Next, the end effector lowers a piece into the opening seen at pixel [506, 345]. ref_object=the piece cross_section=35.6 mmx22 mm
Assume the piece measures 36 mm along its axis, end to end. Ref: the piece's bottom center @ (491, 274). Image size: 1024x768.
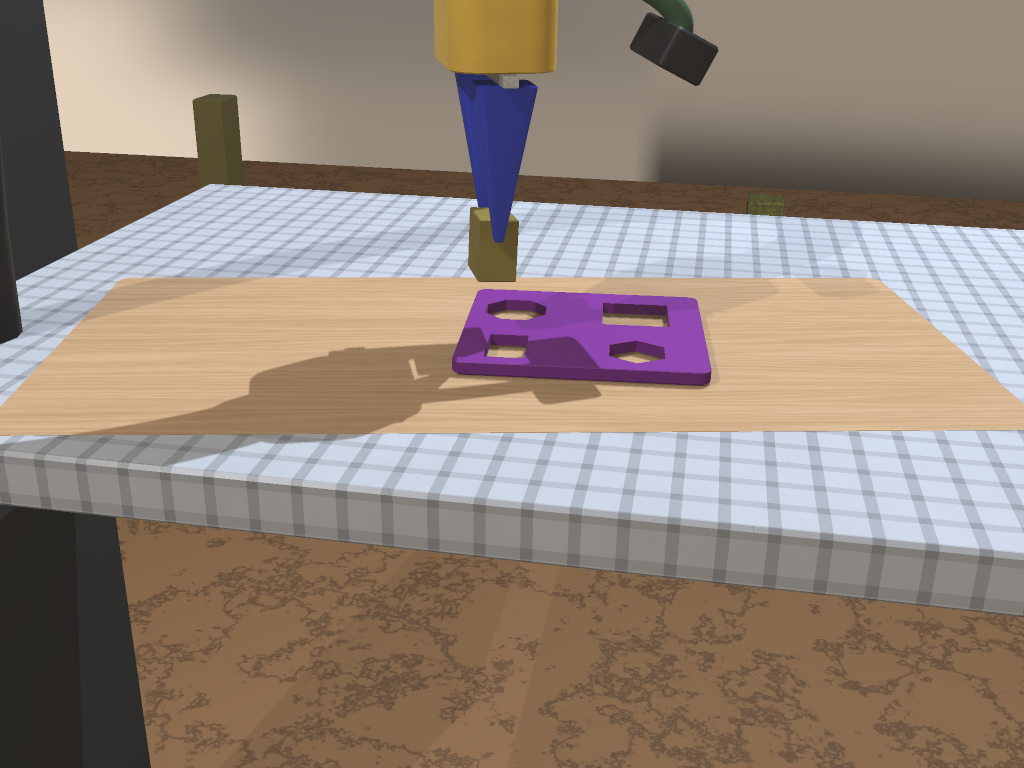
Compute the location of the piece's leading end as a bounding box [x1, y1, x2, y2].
[469, 266, 514, 282]
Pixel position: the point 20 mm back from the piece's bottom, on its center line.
(492, 240)
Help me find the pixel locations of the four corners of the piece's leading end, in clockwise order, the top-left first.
(469, 266), (503, 266), (514, 281), (478, 282)
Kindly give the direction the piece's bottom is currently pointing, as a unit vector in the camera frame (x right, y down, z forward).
[-0.05, 0.94, 0.35]
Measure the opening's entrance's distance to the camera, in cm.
63.6 cm
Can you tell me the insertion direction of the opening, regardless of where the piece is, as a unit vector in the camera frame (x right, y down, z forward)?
[-0.01, 0.92, 0.39]
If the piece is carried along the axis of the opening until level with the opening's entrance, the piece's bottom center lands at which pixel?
(490, 331)
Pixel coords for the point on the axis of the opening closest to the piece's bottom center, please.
(507, 287)
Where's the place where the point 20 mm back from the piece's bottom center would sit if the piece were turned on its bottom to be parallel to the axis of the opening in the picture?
(491, 240)
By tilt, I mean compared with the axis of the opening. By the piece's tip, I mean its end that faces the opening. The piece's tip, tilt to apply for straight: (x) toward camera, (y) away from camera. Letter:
y
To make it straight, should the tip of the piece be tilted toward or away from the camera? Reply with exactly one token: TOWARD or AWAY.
AWAY
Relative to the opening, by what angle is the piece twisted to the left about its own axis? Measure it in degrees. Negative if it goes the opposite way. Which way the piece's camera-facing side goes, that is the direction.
-16.0
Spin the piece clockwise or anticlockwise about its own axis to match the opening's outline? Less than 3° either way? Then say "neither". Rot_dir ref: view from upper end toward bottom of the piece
clockwise
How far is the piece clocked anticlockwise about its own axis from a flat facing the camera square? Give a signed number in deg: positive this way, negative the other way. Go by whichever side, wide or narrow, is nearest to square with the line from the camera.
+10.6
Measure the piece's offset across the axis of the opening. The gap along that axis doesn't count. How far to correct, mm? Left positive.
-9.2 mm
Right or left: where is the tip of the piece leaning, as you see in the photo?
left
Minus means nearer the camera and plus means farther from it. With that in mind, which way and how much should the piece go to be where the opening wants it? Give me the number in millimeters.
-24.4 mm
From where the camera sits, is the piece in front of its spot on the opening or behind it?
behind
